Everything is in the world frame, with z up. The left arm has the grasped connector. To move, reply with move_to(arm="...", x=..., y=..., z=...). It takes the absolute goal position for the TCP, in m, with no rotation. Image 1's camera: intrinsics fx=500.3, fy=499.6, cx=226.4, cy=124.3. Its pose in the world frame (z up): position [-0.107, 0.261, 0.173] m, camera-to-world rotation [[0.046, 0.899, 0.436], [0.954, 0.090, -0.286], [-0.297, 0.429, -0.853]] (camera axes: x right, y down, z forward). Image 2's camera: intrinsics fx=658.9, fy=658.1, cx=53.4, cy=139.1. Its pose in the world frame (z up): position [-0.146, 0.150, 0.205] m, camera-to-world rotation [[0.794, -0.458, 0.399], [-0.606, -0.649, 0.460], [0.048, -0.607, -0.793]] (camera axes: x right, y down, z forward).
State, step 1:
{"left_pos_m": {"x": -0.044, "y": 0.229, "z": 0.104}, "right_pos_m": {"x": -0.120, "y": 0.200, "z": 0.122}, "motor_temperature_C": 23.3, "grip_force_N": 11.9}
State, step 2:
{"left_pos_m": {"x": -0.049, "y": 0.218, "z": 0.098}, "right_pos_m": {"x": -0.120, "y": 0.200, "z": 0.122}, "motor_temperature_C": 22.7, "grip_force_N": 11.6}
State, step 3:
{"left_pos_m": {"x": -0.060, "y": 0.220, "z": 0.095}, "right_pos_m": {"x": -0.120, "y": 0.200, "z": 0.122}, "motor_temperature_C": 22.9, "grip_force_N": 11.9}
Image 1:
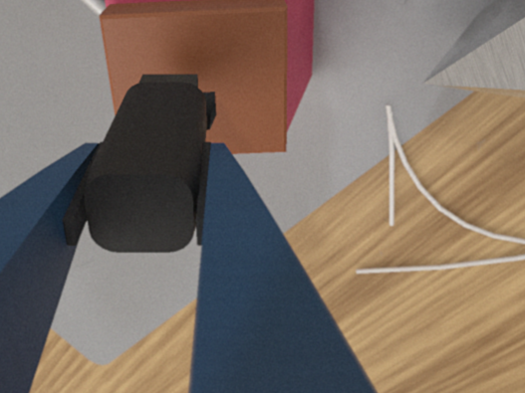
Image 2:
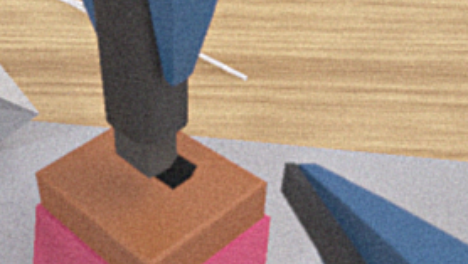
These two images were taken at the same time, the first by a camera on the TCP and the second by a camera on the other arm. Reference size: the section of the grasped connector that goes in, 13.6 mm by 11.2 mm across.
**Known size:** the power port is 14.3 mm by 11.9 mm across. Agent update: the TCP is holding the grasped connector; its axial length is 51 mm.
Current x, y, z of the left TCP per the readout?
{"x": -0.060, "y": 0.220, "z": 0.095}
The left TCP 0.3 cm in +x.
move_to(arm="left", x=-0.057, y=0.220, z=0.095)
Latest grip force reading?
11.9 N
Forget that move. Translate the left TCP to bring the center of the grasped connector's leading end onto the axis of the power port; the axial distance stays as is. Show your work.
Now at {"x": -0.060, "y": 0.220, "z": 0.095}
Move by {"x": 0.011, "y": 0.003, "z": -0.001}
x: -0.060 + 0.011 = -0.049
y: 0.220 + 0.003 = 0.223
z: 0.095 - 0.001 = 0.094
Answer: move_to(arm="left", x=-0.049, y=0.223, z=0.094)
